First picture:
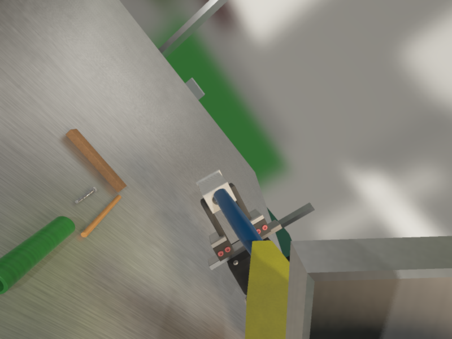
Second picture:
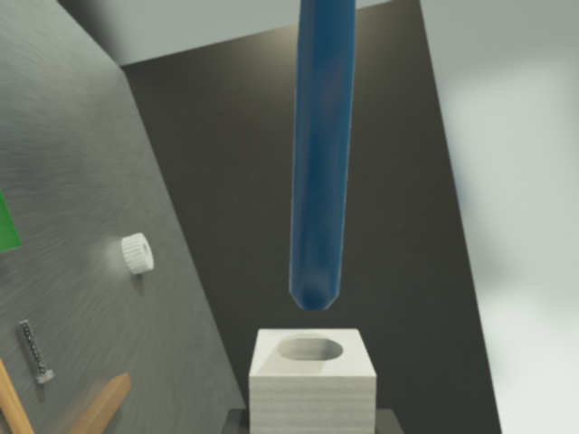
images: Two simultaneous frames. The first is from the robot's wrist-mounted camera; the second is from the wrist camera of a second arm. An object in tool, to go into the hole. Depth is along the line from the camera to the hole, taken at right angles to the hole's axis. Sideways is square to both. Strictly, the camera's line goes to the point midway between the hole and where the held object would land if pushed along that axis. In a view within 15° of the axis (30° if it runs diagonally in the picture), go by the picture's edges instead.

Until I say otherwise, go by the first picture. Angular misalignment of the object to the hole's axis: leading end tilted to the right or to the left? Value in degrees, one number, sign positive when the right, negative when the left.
-2

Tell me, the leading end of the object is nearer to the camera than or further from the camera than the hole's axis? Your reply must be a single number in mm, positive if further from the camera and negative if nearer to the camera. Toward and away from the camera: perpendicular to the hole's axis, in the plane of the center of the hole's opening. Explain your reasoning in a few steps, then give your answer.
The first picture: leading end at (218, 192), hole at (220, 198)
The second picture: leading end at (313, 305), hole at (310, 348)
Let g be the gap along the axis, d the offset away from the first picture's camera, and s the offset to the right in the first picture
s ≈ 1.7 mm
In the first picture it looks -5.3 mm out along the axis: 0.42 g + 0.91 d - 0.01 s = -5.3
In the second picture it looks 10.4 mm out along the axis: 0.89 g - 0.46 d + 0.04 s = 10.4
Solving: g = 7.0 mm, d = -9.0 mm
Answer: -9.0

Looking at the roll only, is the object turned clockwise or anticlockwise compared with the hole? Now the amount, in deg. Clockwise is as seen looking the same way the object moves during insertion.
4 degrees anticlockwise

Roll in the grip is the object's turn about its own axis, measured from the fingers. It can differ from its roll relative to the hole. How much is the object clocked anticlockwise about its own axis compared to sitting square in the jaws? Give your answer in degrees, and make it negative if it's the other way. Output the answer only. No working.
29

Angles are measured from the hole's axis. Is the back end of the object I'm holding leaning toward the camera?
No.

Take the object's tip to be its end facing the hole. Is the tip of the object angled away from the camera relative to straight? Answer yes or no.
no
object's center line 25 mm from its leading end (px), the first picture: (227, 205)
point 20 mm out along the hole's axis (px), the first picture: (225, 206)
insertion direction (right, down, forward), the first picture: [-0.24, -0.24, 0.94]
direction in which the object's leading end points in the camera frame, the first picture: [-0.32, -0.33, 0.89]
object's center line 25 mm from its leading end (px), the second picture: (318, 210)
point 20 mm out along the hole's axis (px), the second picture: (310, 264)
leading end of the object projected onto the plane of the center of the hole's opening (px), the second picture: (313, 331)
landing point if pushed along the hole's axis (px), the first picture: (216, 189)
